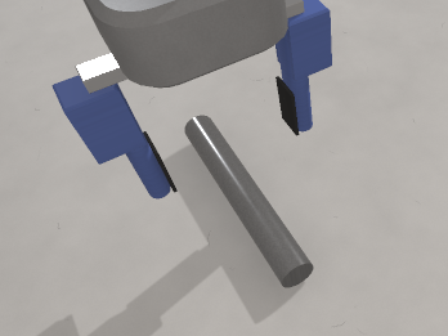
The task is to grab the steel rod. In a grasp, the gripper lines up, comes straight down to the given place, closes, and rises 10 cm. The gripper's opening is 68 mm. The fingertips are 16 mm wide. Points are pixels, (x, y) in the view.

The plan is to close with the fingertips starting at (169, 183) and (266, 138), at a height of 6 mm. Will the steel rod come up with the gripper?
Yes
